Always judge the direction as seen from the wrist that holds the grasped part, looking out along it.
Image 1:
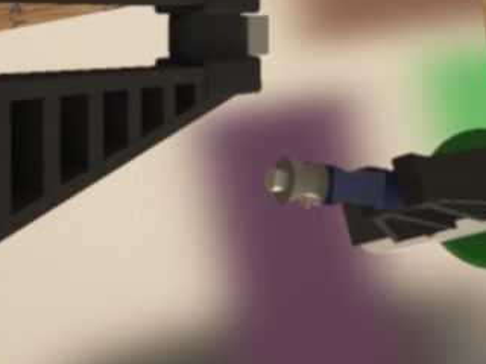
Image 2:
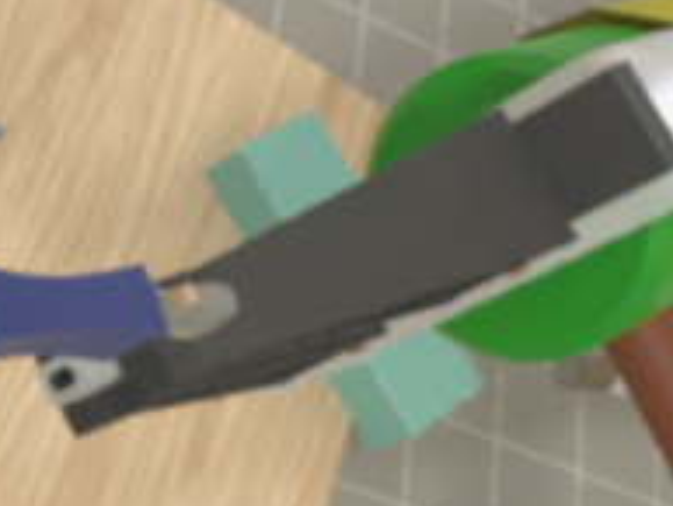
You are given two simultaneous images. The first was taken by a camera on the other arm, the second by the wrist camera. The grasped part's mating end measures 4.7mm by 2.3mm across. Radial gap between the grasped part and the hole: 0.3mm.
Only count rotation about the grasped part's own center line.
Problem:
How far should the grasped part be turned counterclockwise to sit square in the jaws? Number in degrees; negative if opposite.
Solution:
-22
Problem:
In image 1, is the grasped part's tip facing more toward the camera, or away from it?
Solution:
toward
